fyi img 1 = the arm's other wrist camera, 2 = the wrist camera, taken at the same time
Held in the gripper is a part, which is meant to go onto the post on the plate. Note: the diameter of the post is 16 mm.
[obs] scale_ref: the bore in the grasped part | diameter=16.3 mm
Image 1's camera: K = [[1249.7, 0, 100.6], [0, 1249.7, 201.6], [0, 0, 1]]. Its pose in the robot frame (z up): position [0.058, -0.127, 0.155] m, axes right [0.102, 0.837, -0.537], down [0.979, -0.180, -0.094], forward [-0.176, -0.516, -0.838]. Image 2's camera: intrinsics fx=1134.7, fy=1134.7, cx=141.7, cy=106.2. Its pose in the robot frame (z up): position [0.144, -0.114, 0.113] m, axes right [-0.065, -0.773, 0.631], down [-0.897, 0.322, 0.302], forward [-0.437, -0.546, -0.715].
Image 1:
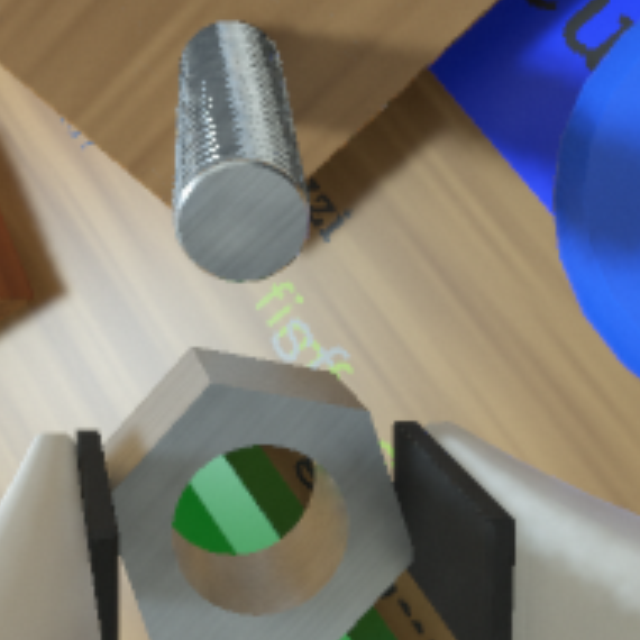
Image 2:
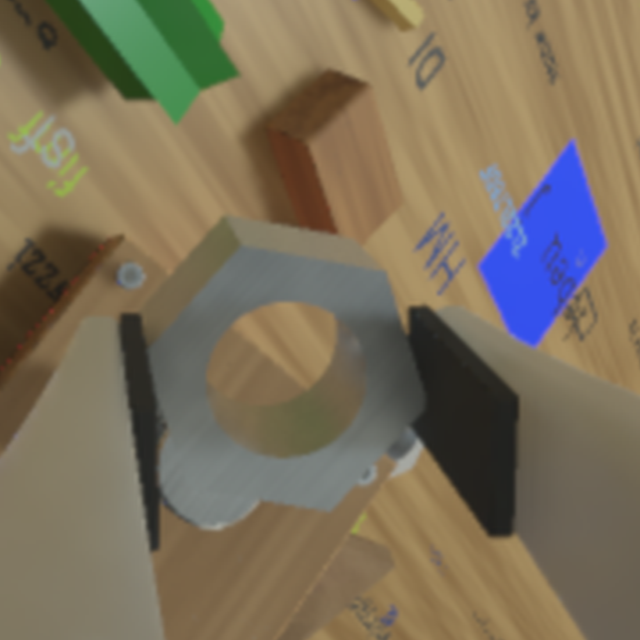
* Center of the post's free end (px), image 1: (242, 224)
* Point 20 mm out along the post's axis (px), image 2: (256, 494)
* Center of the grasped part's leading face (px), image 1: (235, 478)
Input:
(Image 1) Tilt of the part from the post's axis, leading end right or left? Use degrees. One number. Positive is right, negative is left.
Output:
-9
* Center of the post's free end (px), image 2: (213, 467)
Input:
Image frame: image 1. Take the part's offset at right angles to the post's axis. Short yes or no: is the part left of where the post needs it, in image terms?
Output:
Yes
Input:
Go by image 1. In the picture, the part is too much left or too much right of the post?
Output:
Too much left
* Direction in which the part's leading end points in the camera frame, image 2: [-0.06, -0.13, 0.99]
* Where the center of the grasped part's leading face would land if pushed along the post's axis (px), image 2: (213, 328)
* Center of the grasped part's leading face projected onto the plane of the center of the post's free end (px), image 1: (229, 357)
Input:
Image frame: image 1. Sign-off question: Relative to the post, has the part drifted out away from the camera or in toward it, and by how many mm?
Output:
Out away from the camera, 17.5 mm
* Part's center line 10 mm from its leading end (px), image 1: (253, 516)
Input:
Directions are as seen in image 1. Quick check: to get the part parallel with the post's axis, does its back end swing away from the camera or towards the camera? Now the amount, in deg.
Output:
16° away
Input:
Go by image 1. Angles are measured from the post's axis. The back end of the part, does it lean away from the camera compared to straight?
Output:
No
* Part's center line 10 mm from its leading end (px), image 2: (280, 367)
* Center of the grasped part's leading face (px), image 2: (264, 335)
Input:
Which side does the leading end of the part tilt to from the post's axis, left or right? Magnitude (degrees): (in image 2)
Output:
7° right
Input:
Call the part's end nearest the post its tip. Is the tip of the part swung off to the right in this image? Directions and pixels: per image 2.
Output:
Yes.
